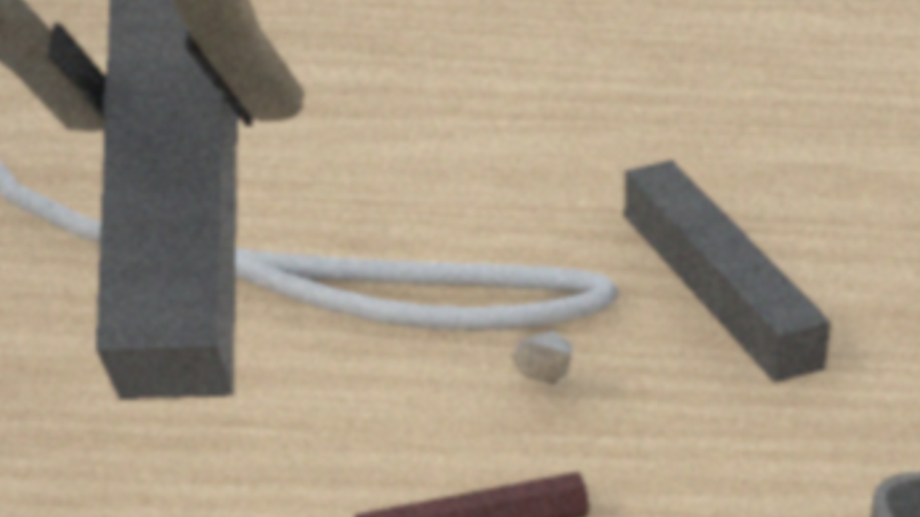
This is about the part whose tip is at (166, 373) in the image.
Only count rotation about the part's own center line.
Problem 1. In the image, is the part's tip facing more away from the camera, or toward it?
Toward
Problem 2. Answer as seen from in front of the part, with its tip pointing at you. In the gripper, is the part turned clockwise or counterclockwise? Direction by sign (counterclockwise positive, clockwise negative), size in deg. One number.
-15
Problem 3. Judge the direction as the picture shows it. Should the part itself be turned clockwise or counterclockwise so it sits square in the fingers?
Counterclockwise
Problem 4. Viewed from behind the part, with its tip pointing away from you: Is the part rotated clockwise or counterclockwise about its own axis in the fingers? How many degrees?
15° counterclockwise
